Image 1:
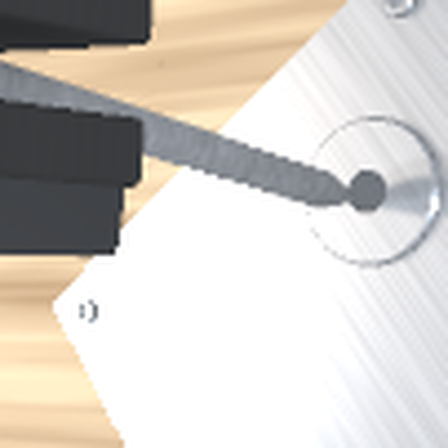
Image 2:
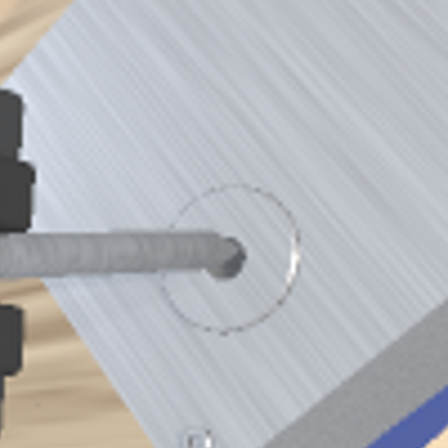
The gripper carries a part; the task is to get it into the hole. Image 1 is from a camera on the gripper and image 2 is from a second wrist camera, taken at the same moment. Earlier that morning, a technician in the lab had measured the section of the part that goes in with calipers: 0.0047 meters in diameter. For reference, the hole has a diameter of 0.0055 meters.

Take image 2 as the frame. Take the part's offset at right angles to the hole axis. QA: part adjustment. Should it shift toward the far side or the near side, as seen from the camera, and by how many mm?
Far side, 1.4 mm
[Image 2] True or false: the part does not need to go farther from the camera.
False
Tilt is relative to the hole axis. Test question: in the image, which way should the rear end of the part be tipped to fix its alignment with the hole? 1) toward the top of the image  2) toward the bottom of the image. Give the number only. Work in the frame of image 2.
1
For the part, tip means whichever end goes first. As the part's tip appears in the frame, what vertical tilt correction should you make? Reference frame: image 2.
Tip tilted down
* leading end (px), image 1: (353, 199)
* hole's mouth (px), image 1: (366, 191)
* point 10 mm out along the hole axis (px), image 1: (320, 187)
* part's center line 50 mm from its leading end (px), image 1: (86, 113)
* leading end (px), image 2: (237, 249)
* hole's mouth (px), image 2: (225, 258)
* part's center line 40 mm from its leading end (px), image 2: (49, 254)
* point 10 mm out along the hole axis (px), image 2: (184, 249)
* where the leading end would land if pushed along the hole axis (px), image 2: (237, 249)
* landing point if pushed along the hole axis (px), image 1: (354, 199)
